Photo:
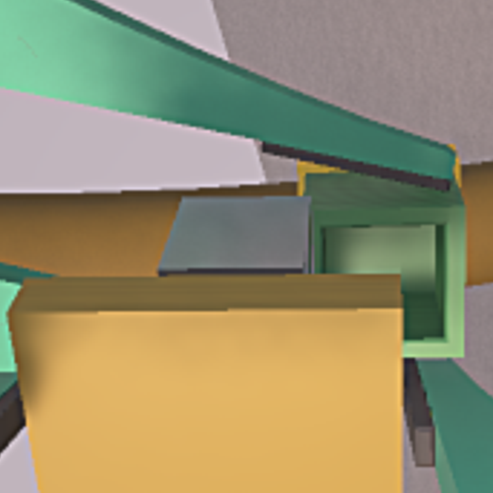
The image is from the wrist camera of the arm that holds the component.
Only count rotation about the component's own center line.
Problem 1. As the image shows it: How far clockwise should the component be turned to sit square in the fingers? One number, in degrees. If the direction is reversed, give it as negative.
0.0
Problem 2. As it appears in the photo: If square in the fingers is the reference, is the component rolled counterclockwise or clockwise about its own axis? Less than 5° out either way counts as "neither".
neither
